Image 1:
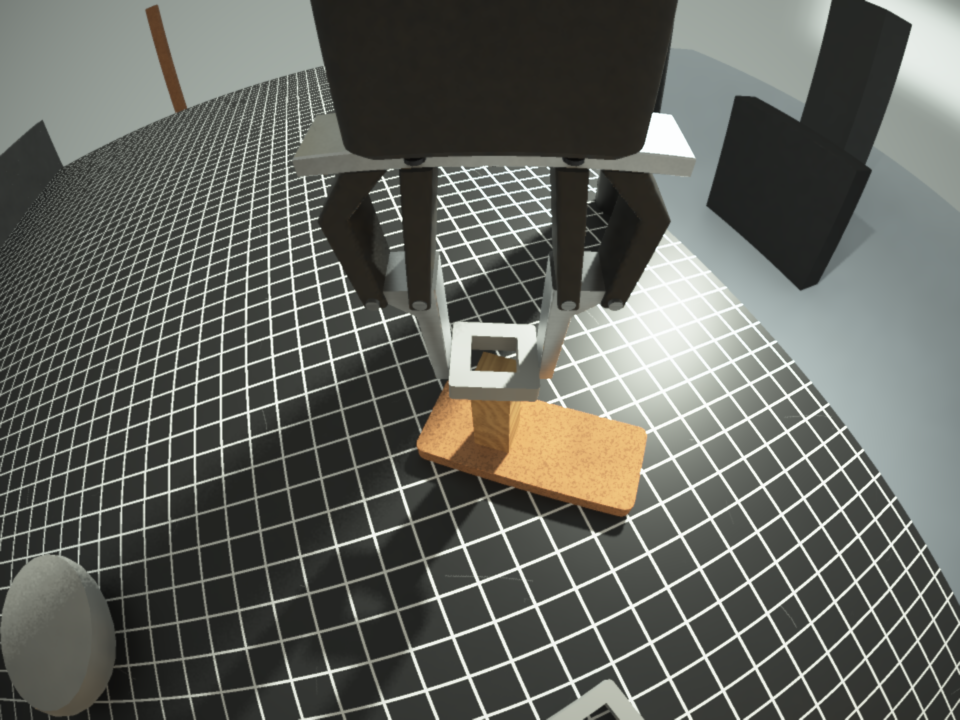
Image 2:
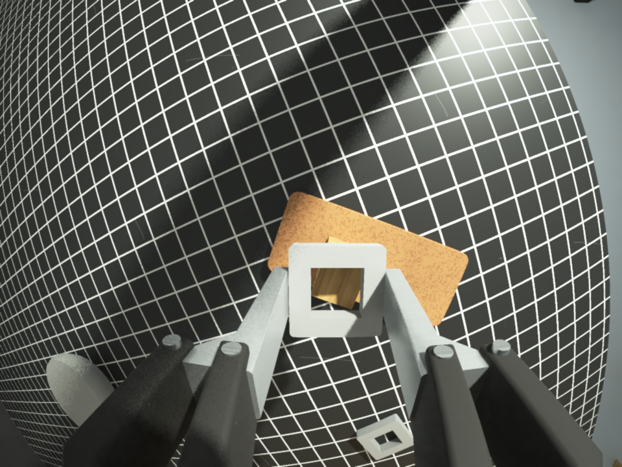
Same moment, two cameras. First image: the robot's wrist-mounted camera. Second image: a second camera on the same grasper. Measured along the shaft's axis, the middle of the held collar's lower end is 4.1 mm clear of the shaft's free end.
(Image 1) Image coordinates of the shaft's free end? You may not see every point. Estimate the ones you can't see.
(496, 372)

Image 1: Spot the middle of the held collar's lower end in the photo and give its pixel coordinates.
(493, 367)

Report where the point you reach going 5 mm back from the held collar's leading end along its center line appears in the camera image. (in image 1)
(494, 359)

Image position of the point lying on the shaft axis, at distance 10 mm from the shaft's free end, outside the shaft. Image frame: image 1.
(496, 357)

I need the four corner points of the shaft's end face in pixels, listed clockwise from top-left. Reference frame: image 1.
(483, 351), (523, 361), (510, 394), (468, 382)

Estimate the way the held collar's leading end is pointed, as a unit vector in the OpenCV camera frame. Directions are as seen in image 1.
[-0.06, 0.67, 0.74]

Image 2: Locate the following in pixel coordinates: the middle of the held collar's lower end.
(335, 287)

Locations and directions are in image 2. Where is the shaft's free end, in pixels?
(338, 283)

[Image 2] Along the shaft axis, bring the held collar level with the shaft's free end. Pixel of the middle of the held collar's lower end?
(335, 284)

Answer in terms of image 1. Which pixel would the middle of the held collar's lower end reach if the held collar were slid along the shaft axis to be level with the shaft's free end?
(493, 373)

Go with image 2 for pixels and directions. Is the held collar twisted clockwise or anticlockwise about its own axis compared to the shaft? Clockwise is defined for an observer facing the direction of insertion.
Anticlockwise

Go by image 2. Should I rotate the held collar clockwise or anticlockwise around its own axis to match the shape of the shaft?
Clockwise

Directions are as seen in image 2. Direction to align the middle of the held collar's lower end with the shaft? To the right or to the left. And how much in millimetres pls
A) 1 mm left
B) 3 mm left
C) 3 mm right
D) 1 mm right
D

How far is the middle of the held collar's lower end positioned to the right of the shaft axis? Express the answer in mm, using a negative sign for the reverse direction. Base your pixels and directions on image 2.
-1

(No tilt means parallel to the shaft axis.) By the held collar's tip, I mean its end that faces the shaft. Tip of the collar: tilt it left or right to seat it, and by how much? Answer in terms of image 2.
Right by 4°

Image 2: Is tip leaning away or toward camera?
away

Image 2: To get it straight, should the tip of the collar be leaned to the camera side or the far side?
Lean it 2° to the camera side.

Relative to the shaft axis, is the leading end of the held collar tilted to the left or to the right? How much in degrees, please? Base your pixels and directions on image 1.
4 deg left
